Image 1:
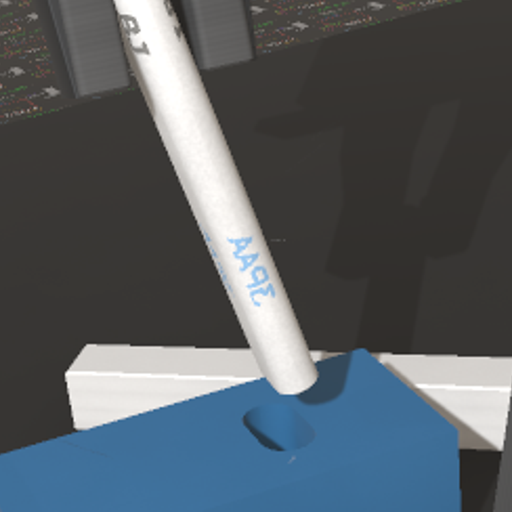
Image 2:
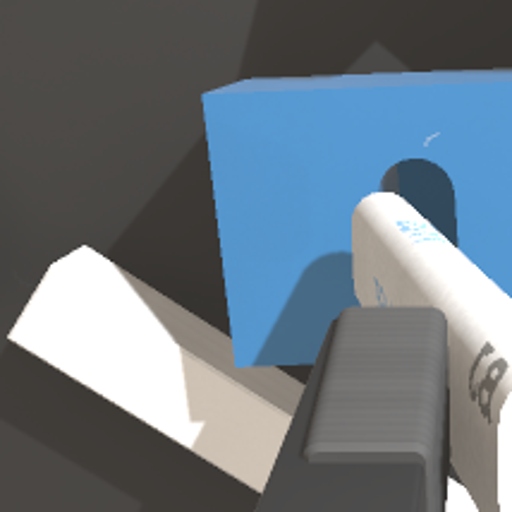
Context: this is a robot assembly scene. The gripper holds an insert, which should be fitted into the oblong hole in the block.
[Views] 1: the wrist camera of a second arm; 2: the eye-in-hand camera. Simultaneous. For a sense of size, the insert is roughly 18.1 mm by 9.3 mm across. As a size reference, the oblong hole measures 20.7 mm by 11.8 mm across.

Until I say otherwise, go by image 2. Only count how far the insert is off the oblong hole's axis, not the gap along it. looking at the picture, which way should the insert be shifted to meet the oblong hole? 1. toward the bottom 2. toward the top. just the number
2

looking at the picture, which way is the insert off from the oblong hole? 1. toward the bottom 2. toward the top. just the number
1

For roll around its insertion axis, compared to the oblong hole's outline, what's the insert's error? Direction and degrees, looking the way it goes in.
Clockwise 3°

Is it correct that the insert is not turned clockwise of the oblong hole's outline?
No

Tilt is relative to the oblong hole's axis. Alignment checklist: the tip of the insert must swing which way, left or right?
right

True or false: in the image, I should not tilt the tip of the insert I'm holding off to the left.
True

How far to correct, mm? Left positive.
-4.2 mm

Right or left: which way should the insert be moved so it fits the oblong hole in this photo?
right

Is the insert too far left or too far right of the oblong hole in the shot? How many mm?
Left, 4.2 mm
